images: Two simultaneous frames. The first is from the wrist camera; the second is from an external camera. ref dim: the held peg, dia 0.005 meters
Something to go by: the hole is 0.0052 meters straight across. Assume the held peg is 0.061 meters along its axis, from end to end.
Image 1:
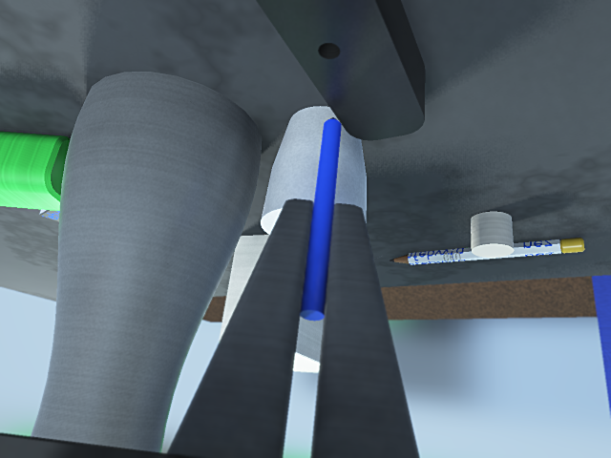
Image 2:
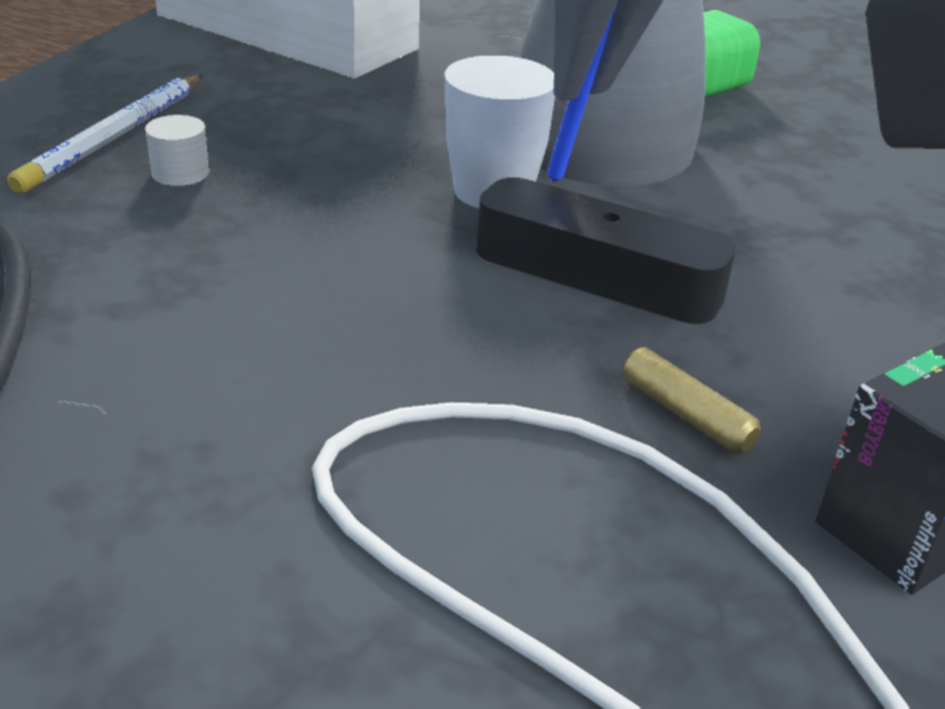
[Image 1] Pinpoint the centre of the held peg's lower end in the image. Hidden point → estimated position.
[333, 118]
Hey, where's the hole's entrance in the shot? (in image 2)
[611, 217]
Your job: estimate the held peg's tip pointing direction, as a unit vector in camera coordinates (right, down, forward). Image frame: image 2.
[-0.19, 0.67, 0.72]
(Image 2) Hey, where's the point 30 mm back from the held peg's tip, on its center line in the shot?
[578, 98]
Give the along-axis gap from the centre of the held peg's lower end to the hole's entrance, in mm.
1 mm
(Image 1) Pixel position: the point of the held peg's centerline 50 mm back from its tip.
[316, 271]
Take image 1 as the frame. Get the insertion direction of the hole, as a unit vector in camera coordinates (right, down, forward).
[0.11, -0.92, 0.38]
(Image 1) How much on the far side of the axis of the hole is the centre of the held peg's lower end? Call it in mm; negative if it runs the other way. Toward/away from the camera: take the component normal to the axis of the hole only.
+24
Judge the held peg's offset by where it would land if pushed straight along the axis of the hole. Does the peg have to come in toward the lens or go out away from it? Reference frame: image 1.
in
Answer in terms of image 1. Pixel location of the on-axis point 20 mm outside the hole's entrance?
[321, 121]
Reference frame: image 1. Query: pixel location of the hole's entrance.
[329, 51]
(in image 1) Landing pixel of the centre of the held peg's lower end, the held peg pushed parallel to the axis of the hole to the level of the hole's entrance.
[333, 114]
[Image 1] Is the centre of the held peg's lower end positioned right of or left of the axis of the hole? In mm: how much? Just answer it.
right, 3 mm
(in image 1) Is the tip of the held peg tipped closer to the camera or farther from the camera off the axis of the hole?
farther
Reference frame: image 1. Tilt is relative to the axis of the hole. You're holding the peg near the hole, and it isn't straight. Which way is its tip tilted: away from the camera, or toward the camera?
away
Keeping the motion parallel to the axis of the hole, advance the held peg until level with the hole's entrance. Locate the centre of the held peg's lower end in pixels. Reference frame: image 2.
[552, 185]
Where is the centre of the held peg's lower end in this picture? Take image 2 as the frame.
[553, 181]
